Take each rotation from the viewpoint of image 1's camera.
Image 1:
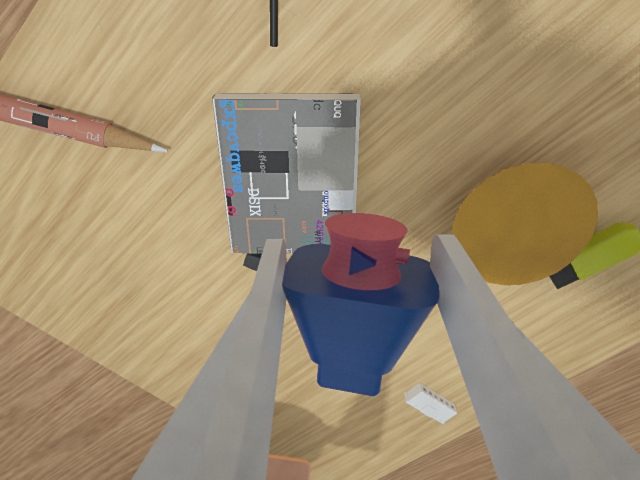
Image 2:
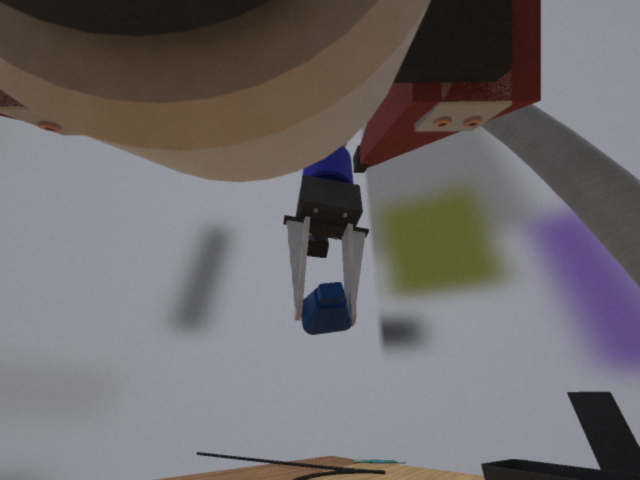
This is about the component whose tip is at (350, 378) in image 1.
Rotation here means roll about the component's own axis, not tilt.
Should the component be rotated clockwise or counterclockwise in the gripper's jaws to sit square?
Counterclockwise
